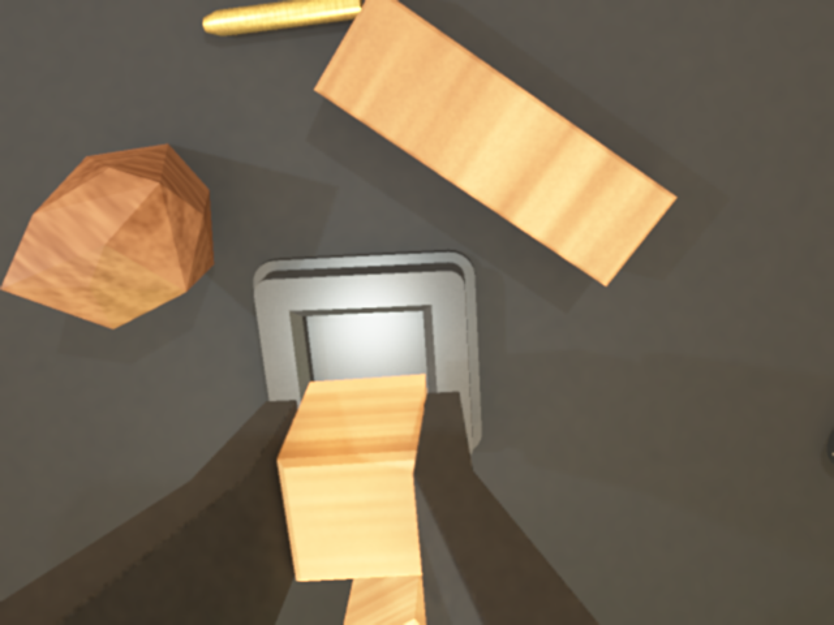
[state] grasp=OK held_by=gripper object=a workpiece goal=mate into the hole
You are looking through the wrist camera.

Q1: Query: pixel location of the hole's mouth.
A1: (366, 373)
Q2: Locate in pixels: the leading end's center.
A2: (373, 428)
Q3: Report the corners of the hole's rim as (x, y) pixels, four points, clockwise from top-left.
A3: (300, 319), (422, 314), (429, 425), (313, 429)
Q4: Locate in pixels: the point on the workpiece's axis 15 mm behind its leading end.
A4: (365, 472)
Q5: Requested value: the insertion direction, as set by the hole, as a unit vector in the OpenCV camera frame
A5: [0.07, -0.32, 0.94]
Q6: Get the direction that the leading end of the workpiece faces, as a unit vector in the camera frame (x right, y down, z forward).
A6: [0.04, -0.30, 0.95]
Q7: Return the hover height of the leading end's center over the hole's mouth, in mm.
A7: 23
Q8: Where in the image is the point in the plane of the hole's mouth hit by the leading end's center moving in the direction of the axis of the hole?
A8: (387, 373)
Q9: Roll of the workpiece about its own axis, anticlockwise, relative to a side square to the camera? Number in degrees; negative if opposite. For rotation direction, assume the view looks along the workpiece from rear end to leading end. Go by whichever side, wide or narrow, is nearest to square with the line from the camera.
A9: 16
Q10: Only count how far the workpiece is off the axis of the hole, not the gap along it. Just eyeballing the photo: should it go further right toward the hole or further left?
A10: It should go further left.
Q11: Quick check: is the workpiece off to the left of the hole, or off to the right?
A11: It's off to the right.
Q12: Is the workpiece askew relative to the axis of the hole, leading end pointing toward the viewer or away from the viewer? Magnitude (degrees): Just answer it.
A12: 2 degrees away
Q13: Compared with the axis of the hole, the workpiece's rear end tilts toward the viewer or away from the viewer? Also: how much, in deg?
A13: 2 degrees toward
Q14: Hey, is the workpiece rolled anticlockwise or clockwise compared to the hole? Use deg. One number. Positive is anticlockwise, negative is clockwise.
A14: 1
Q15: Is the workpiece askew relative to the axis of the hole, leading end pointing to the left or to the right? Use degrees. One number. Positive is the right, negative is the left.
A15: -1
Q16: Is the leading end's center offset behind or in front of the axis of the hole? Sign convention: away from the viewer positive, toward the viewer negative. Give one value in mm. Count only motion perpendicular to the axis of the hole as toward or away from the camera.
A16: -1
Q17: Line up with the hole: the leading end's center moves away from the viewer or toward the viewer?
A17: Away
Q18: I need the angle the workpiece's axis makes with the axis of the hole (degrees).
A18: 2
